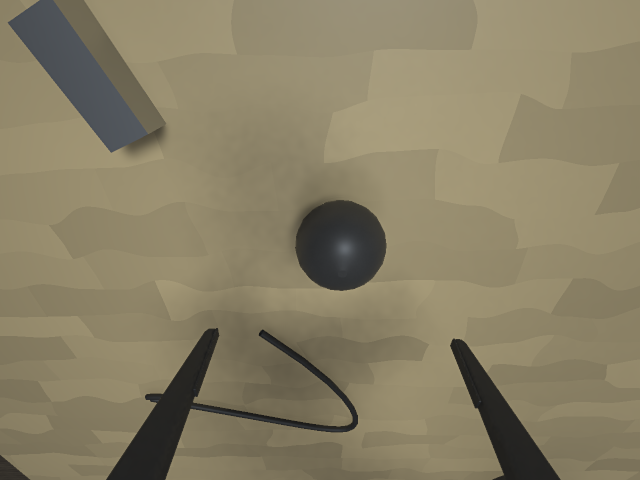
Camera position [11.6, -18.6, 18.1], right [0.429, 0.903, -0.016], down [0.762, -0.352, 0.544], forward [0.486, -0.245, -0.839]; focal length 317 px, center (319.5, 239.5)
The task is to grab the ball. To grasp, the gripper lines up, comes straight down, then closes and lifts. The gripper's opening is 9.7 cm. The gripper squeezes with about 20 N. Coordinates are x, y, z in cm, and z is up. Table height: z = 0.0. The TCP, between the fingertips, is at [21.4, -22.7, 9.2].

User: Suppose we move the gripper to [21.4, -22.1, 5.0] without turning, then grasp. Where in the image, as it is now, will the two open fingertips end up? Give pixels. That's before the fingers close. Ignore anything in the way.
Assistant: [251, 265] and [436, 274]

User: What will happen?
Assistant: It slips out as the fingers close.
